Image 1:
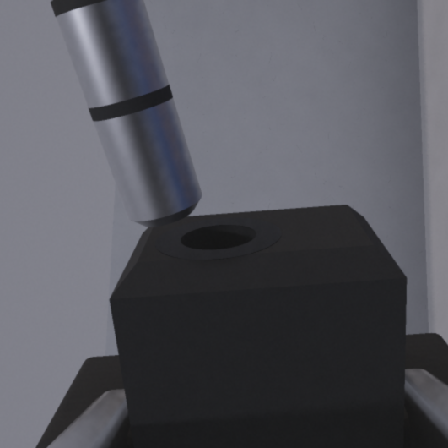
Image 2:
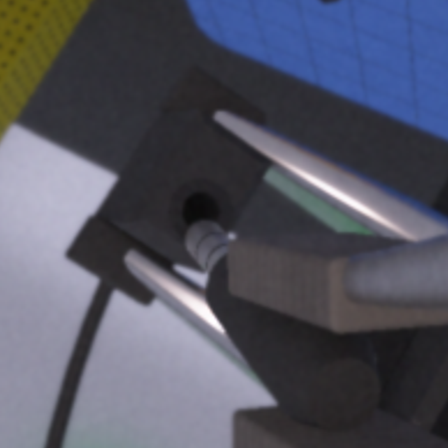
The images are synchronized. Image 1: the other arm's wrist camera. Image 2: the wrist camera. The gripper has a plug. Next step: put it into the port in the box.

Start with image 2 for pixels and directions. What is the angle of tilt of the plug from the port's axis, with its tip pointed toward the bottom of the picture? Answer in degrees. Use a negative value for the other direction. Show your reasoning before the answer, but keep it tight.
Tip at [203, 237]
50 mm back along its center line: [289, 334]
If it were straight, that would be at [314, 262]
The difference has a component of 74.9 px toward the bottom of the picture
At about 8.12 px/mm, that's 74.9 / 8.12 = 9.2 mm
Its tail end leans asin(9.2 / 50) = 11° that way, so its tip points toward the top of the picture
=> -11
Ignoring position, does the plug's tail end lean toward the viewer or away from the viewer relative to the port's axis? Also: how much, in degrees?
toward, 1°
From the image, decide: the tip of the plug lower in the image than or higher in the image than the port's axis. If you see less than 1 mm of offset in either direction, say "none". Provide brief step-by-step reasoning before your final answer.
Tip at [203, 237], port at [201, 211]
Gap along the axis ≈ 2.8 mm
Pushed straight in, it lands at [198, 236]
Its miss has a component of 25.8 px toward the bottom of the picture
Scale that way ≈ 6.01 px/mm
Offset = 25.8 / 6.01 = 4.3 mm
=> lower
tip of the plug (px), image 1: [168, 215]
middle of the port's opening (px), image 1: [218, 237]
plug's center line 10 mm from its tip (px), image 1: [128, 95]
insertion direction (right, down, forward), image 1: [0.07, 0.94, 0.33]
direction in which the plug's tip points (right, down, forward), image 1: [0.25, 0.90, 0.37]
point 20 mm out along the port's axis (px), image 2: [237, 216]
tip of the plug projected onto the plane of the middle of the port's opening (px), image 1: [172, 247]
